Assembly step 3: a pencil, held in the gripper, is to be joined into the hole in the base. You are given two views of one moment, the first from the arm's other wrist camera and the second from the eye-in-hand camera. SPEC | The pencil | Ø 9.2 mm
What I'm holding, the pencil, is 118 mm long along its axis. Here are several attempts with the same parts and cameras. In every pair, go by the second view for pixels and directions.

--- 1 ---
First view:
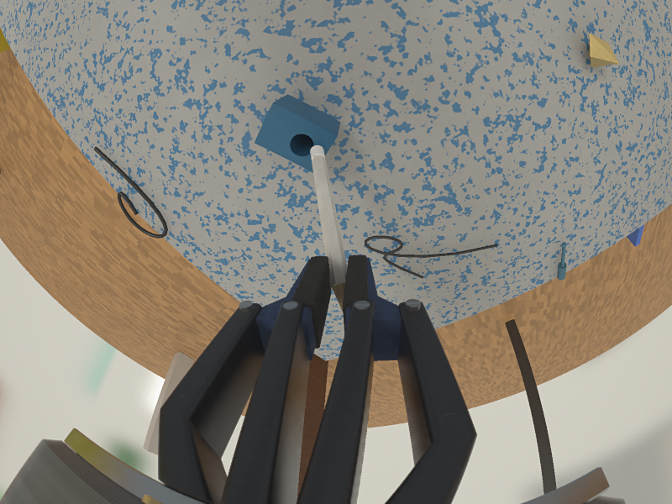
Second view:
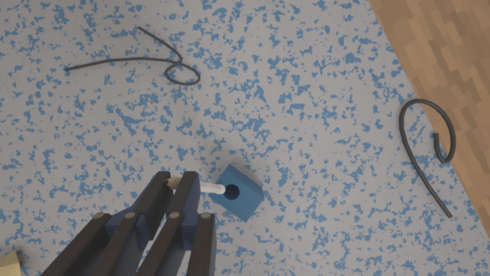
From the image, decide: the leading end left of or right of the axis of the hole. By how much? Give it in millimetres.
left, 11 mm
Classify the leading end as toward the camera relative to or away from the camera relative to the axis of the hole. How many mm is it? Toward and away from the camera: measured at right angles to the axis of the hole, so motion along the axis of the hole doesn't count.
0 mm
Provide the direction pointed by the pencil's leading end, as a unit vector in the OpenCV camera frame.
[0.18, 0.23, 0.96]

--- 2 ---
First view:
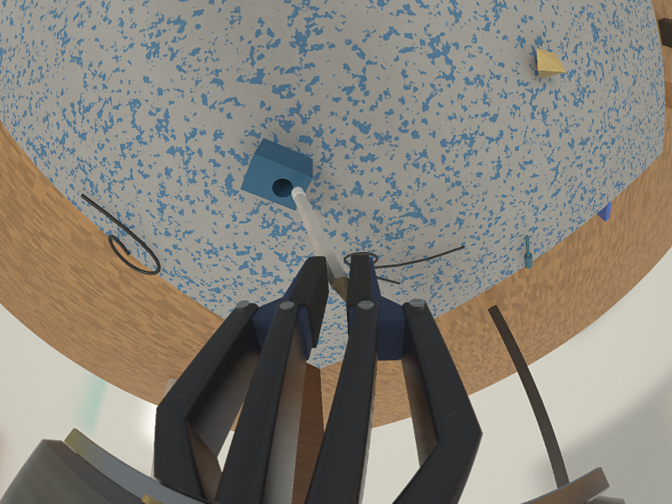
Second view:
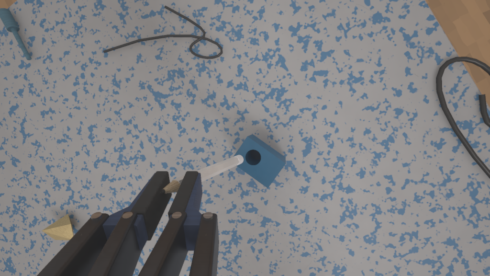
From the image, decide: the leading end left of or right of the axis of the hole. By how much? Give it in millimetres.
left, 13 mm
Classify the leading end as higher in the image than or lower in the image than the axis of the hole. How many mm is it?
0 mm
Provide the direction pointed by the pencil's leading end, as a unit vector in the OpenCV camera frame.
[0.37, -0.10, 0.93]

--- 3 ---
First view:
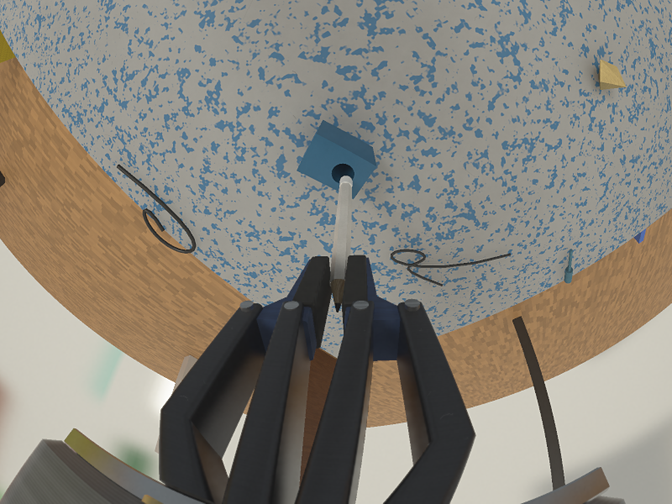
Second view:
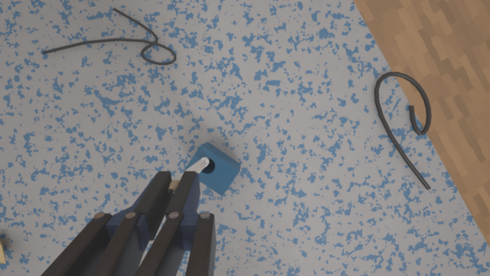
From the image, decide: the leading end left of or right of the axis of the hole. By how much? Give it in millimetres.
left, 2 mm
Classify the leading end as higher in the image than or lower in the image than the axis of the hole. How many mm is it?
higher, 5 mm
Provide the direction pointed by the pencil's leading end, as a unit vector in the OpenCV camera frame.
[0.00, -0.07, 1.00]
